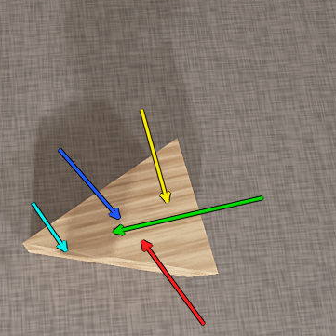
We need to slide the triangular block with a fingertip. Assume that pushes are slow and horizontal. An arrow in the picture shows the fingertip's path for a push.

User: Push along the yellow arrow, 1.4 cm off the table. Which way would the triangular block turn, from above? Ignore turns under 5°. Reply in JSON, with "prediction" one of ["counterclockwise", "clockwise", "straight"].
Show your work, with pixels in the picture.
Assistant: The push goes from (141, 110) to (167, 201).
In the picture, it goes mostly down.
The center of mass is at (131, 224).
The push's line passes right of the center of mass.
Pushing down, right of the center of mass, turns it clockwise.
Answer: {"prediction": "clockwise"}
